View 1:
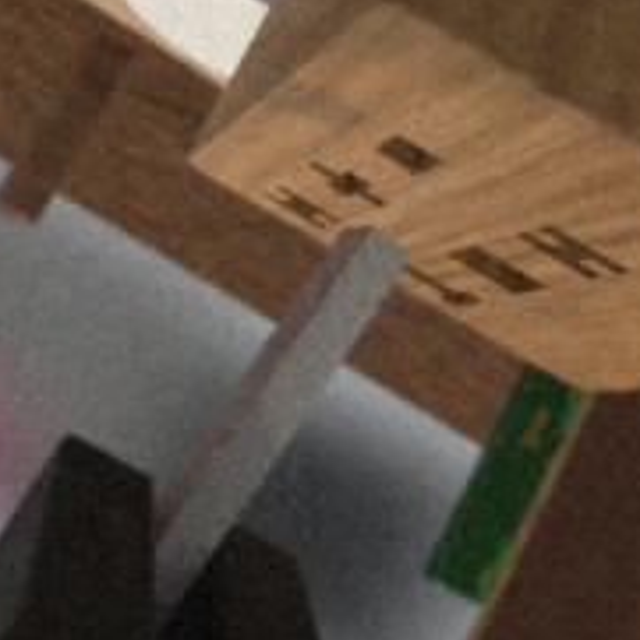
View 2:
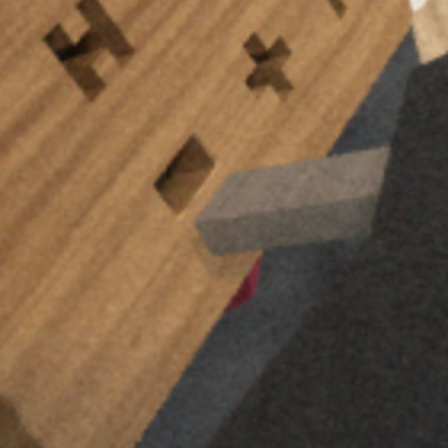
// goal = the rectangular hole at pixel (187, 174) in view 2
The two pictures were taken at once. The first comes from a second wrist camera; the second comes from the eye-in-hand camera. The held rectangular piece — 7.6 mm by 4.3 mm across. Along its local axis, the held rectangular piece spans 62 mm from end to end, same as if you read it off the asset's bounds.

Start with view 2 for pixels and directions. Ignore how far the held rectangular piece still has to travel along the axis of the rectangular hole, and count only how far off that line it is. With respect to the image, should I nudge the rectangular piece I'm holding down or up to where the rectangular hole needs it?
up
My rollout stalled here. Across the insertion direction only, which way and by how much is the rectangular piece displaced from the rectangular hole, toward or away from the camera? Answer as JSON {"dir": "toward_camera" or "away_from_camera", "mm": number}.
{"dir": "toward_camera", "mm": 5.9}
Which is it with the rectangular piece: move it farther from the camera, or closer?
Move it farther from the camera, 5.9 mm.
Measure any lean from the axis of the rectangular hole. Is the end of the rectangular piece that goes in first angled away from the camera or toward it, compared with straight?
toward
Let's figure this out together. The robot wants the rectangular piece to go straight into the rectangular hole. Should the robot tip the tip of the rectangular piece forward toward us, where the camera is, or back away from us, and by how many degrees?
Back away from us, 6 degrees.
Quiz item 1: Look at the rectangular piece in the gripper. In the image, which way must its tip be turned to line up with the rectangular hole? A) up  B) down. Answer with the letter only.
B
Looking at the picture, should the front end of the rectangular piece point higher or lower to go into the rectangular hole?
lower
